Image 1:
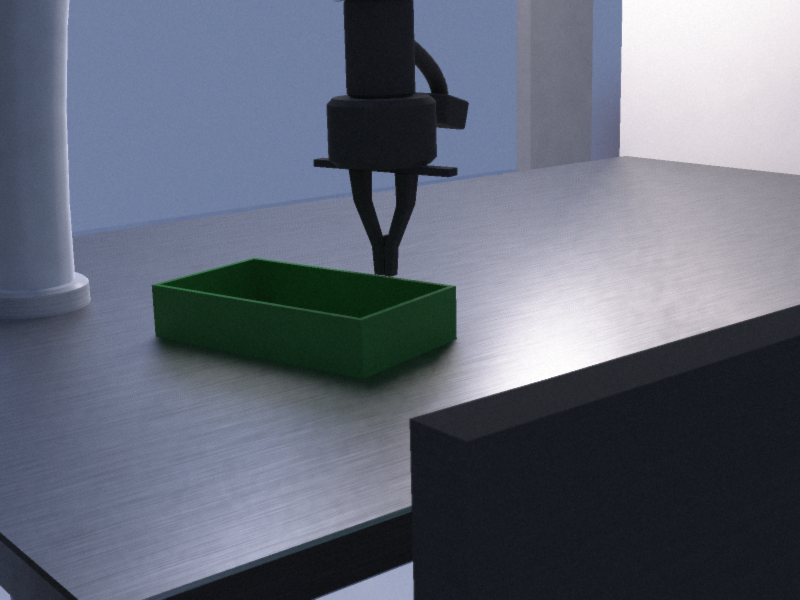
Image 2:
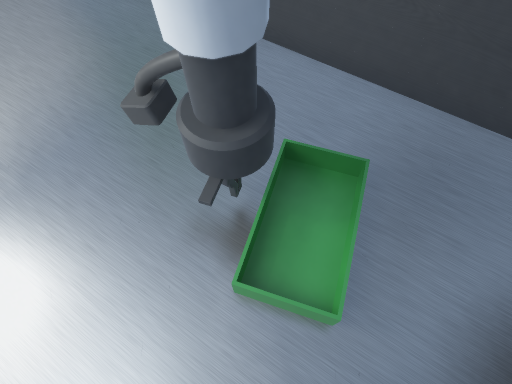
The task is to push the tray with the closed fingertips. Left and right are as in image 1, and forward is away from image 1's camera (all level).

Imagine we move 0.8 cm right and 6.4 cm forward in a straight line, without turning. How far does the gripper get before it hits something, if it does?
All the way
